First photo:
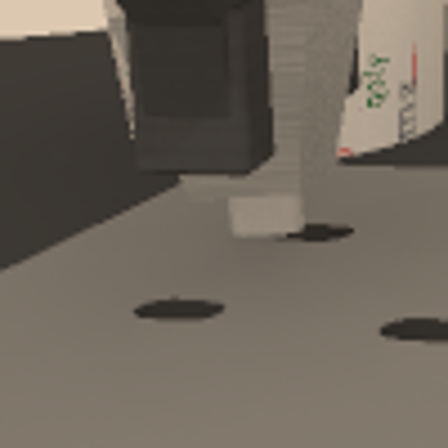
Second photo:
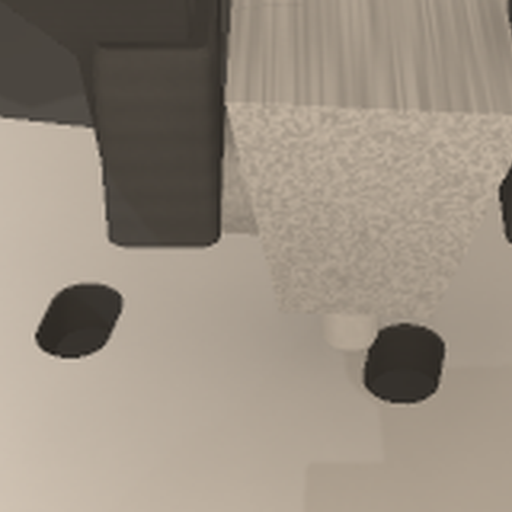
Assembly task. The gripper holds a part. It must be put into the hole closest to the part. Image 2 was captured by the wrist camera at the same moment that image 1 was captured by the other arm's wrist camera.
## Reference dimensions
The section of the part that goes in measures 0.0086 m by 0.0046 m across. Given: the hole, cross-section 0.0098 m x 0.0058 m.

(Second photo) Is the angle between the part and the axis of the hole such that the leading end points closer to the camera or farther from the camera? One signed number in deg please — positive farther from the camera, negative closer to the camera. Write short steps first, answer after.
If it were straight, the part would be seen about 51° from end-on
It's seen about 53° from end-on
Its top leans 53 - 51 = 2° farther from the camera, so its leading end points closer to the camera
Answer: -2

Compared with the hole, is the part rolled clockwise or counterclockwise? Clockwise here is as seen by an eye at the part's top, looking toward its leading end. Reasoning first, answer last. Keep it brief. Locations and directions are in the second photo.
Across its leading end, its midline runs from [321, 318] to [374, 321]
Matched to the hole, that would run from [322, 315] to [374, 324]
So it's rolled about 11° counterclockwise
Answer: counterclockwise

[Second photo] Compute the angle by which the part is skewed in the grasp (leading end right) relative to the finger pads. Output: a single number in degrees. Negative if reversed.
-3

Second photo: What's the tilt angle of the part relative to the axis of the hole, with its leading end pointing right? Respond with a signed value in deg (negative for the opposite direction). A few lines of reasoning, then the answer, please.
Leading end at [348, 320]
20 mm back along its center line: [367, 110]
If it were straight, that would be at [356, 115]
The difference has a component of 10.5 px right
At about 13.17 px/mm, that's 10.5 / 13.17 = 0.8 mm
Its top leans asin(0.8 / 20) = 2° that way, so its leading end points left
Answer: -2

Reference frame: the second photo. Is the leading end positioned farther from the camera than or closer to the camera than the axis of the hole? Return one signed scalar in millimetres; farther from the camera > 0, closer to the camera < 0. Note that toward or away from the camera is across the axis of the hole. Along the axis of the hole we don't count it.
3.1

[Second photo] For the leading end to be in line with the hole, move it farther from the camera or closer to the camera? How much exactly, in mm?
closer, 3.1 mm

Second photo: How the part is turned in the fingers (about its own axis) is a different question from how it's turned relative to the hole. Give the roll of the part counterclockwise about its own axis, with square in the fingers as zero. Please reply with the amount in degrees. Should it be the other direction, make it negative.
0
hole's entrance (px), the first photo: [311, 232]
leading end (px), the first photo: [268, 230]
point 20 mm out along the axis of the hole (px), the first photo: [294, 64]
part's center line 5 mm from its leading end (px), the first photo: [263, 188]
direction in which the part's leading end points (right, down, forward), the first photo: [0.10, 0.99, 0.12]
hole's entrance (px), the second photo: [404, 362]
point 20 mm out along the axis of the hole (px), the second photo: [417, 159]
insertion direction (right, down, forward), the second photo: [-0.01, 0.79, 0.61]
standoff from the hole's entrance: 1.6 mm
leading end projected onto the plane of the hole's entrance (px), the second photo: [347, 335]
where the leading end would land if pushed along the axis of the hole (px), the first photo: [269, 244]
